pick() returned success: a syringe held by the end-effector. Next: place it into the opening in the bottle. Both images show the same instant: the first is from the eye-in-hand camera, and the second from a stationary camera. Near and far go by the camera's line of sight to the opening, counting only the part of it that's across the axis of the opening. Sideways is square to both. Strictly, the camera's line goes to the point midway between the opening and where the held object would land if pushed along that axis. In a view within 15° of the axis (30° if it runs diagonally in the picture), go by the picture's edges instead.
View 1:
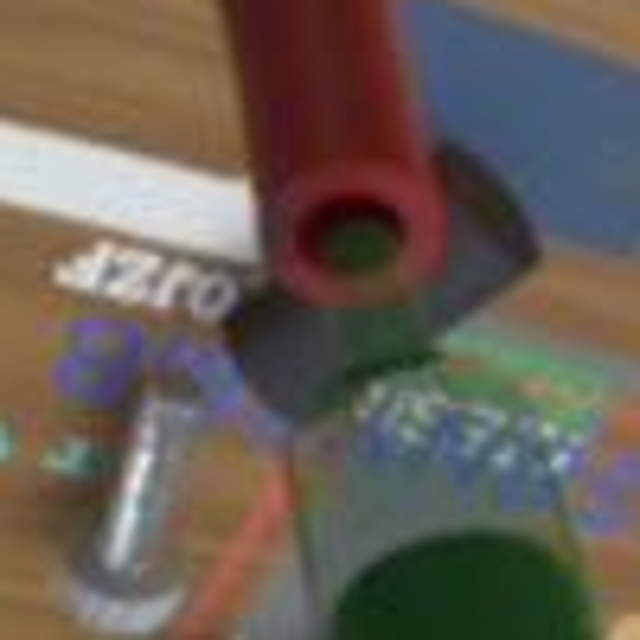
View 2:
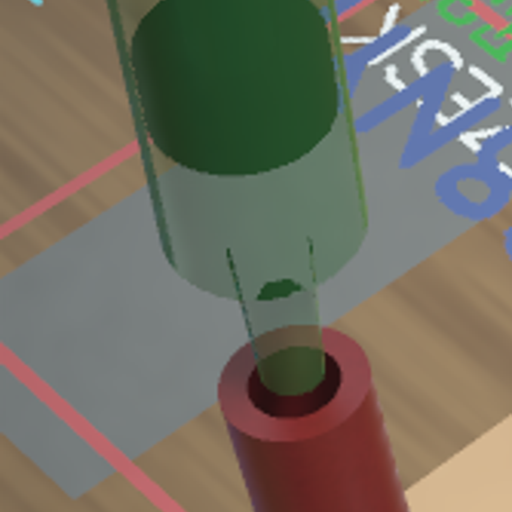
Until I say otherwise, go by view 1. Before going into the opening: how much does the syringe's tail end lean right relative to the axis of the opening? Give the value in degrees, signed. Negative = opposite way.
+4
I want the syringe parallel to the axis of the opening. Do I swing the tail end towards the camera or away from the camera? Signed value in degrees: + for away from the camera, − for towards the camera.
+1
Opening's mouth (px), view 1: [350, 235]
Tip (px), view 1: [357, 253]
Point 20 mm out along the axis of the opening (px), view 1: [391, 472]
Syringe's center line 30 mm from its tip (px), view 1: [457, 629]
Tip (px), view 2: [292, 370]
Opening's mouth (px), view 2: [294, 382]
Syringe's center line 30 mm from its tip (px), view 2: [240, 96]
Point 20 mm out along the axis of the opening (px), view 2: [242, 205]
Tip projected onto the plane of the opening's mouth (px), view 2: [296, 384]
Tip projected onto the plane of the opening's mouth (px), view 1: [354, 236]
